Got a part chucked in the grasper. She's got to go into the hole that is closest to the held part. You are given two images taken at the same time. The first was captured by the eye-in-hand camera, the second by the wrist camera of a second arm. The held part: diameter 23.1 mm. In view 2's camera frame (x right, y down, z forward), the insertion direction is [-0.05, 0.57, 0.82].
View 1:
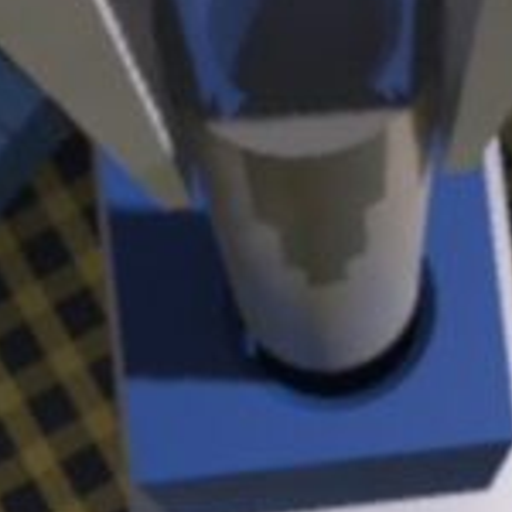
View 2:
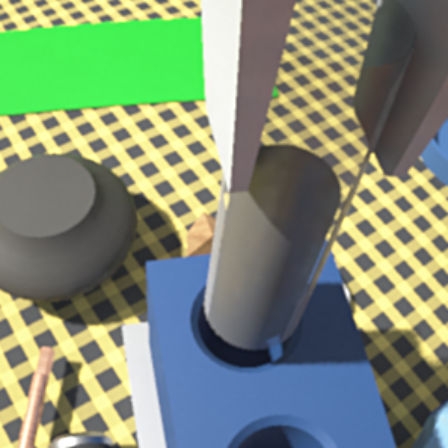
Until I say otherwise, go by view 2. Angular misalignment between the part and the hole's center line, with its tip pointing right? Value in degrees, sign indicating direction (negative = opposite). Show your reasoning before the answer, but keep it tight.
Tip at (252, 307)
50 mm back along its center line: (291, 169)
If it were straight, that would be at (291, 169)
The difference has a component of 0.0 px right
At about 5.89 px/mm, that's 0.0 / 5.89 = 0.0 mm
Its rear end leans asin(0.0 / 50) = 0° that way
Answer: 0
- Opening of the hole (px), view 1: (329, 304)
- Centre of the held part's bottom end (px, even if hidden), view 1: (326, 282)
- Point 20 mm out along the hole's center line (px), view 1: (325, 264)
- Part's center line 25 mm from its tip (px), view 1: (320, 225)
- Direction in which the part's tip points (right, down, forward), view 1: [0.08, 0.07, 0.99]
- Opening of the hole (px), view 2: (246, 320)
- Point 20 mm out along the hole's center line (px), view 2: (258, 280)
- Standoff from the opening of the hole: 8.7 mm
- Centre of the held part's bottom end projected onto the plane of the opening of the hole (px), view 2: (247, 322)
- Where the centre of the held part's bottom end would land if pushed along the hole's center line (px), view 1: (328, 299)
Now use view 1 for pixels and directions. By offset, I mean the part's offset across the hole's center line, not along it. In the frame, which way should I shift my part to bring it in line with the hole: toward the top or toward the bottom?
bottom
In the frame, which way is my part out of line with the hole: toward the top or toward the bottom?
top
